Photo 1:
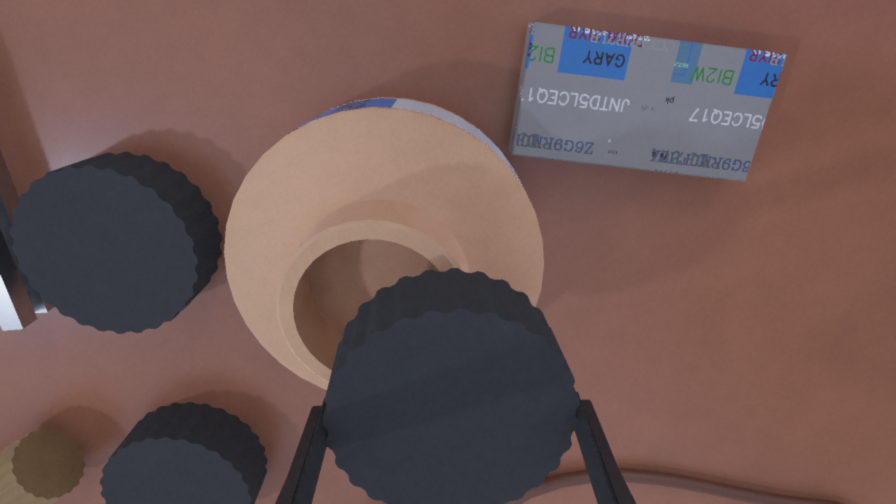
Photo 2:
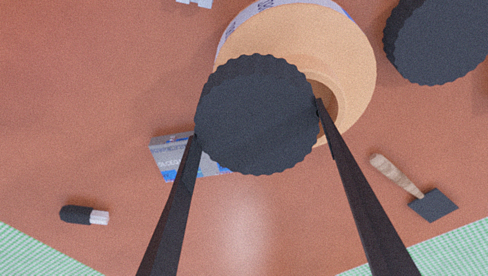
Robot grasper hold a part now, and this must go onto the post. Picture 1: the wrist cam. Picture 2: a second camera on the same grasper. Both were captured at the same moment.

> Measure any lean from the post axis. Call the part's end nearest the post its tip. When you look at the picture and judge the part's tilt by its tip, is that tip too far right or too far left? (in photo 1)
The tip is too far left.
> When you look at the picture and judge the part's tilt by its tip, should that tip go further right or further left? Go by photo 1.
The tip should go further right.
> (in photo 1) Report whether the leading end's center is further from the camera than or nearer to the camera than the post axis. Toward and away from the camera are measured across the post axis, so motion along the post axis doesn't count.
Further
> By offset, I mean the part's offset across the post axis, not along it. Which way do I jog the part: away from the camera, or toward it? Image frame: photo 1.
toward
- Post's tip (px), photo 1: (374, 315)
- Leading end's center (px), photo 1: (447, 369)
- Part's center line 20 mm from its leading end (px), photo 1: (452, 417)
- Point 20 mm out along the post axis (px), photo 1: (364, 355)
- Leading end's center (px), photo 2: (257, 106)
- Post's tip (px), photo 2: (298, 113)
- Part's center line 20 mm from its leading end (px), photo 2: (256, 128)
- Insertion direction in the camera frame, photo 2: [0.01, -0.60, 0.80]
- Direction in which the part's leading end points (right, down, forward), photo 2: [0.06, -0.61, 0.79]
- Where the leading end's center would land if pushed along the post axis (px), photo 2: (257, 102)
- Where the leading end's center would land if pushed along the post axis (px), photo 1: (447, 360)
